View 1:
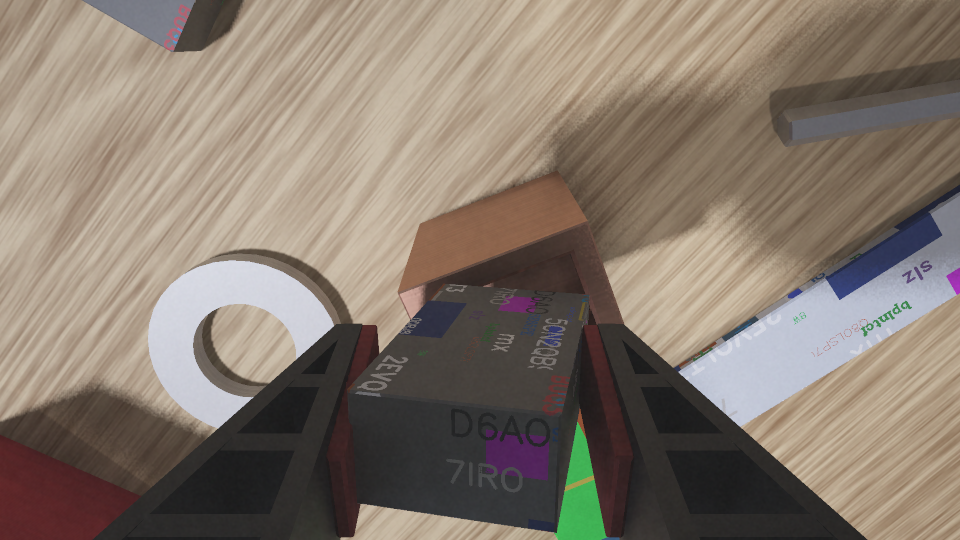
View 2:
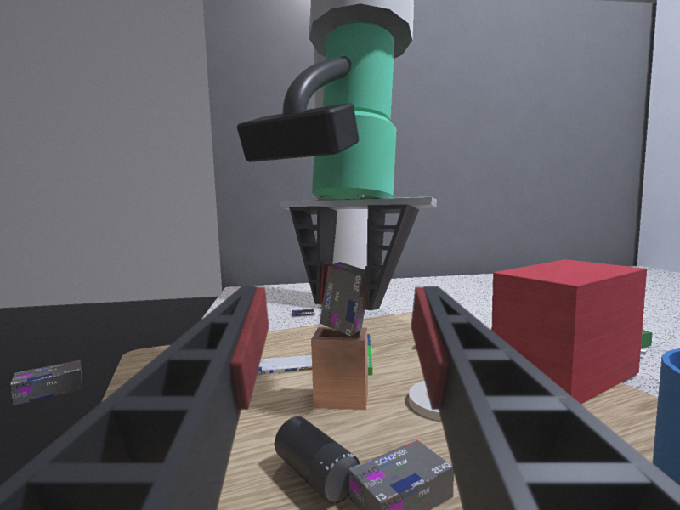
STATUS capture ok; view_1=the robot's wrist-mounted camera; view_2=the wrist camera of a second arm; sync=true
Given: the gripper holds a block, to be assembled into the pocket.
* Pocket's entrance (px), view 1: x=517, y=321
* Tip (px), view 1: x=514, y=330
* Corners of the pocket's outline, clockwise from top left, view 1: x=431, y=306, x=571, y=255, x=601, y=336, x=466, y=384
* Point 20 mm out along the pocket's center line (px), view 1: x=522, y=365
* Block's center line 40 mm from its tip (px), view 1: x=465, y=432
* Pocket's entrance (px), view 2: x=340, y=333
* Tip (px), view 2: x=340, y=326
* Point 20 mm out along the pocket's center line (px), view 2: x=339, y=308
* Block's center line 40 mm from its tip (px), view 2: x=348, y=278
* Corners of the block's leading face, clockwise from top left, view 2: x=319, y=323, x=330, y=317, x=361, y=329, x=351, y=336
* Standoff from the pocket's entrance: 5.7 mm
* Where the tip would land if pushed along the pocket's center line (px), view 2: x=340, y=333
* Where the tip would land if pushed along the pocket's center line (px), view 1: x=513, y=319
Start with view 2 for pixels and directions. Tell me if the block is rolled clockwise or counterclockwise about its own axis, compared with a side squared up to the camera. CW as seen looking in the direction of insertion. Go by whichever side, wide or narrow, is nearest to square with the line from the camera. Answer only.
Clockwise
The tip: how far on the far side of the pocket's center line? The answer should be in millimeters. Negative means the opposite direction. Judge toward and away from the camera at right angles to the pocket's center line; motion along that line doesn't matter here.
-0.9
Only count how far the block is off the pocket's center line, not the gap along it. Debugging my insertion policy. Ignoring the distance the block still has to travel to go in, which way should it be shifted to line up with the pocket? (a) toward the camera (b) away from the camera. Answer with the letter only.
b
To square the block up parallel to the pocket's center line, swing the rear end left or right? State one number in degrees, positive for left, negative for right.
10
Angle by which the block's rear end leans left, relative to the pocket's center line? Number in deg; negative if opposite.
-10
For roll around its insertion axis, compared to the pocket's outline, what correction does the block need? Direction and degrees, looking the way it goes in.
Counterclockwise 22°
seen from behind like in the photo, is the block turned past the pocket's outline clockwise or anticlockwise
clockwise
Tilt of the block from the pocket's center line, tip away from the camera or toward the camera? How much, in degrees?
Away, 8°
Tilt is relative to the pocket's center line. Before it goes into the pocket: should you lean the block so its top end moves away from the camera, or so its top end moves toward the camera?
away
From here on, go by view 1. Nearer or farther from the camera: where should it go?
farther
